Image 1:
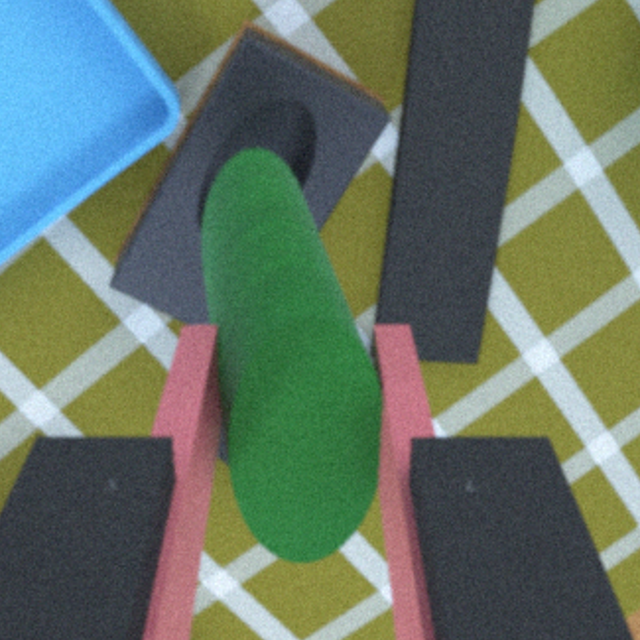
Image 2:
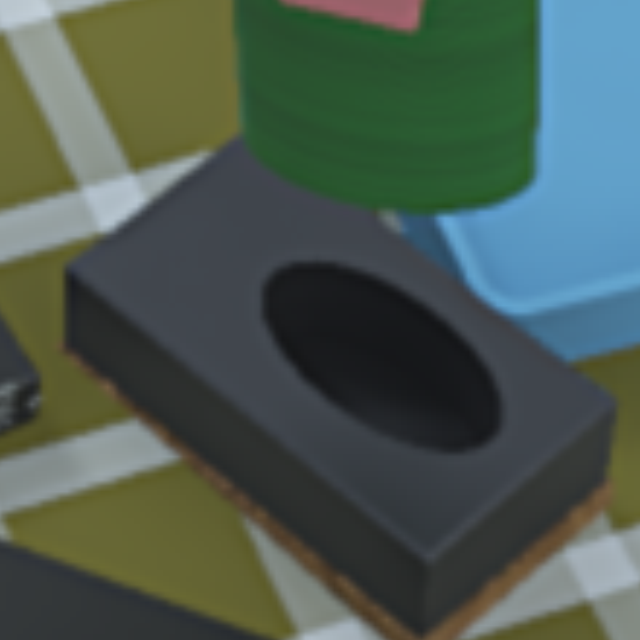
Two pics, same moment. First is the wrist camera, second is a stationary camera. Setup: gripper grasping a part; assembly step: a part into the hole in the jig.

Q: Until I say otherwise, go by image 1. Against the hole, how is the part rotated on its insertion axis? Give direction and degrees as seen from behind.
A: Anticlockwise 30°

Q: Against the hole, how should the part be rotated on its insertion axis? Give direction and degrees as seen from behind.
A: Clockwise 30°

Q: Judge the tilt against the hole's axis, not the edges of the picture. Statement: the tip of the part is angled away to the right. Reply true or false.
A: false

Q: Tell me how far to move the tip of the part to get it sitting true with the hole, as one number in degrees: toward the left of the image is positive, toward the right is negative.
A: -5°

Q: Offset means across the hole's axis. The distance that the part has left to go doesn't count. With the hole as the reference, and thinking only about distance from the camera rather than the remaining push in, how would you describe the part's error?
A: Further from the camera than the target

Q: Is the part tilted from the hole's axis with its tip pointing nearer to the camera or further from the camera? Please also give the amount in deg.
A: Nearer, 3°

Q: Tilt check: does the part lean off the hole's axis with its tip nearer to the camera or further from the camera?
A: Nearer
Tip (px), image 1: (255, 246)
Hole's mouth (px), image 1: (256, 176)
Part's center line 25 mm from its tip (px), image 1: (269, 302)
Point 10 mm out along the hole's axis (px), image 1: (257, 188)
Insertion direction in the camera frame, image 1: [-0.07, -0.49, 0.87]
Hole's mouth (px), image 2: (380, 354)
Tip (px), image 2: (388, 145)
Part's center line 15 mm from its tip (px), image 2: (387, 80)
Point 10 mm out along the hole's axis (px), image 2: (384, 312)
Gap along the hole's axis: 45.4 mm
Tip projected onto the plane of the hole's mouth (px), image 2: (372, 347)
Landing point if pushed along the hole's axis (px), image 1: (252, 182)
